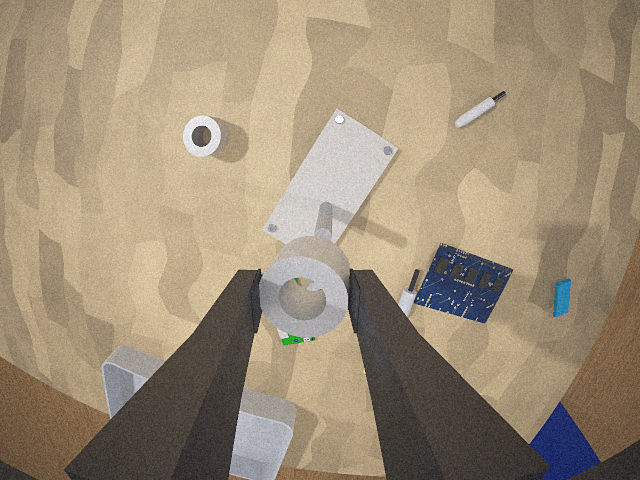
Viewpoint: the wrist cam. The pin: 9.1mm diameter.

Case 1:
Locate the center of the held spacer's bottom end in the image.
(312, 272)
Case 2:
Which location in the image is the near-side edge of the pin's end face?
(324, 228)
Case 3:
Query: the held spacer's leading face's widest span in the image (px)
77 px
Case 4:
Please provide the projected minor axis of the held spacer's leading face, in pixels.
69 px
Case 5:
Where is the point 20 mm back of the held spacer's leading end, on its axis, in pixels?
(302, 298)
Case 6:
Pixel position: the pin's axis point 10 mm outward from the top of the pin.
(322, 243)
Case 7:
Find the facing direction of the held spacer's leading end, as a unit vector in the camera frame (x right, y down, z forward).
[0.14, -0.28, 0.95]
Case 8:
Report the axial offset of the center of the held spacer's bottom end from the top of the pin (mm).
49.0 mm
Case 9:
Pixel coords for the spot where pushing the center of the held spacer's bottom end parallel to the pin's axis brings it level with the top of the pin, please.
(318, 233)
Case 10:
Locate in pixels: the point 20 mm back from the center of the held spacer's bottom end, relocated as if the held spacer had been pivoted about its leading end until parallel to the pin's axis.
(308, 298)
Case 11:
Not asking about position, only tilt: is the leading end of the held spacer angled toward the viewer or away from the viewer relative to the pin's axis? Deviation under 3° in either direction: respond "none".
none
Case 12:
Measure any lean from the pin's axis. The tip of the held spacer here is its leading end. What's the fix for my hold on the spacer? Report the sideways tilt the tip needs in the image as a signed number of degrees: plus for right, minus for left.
-5°
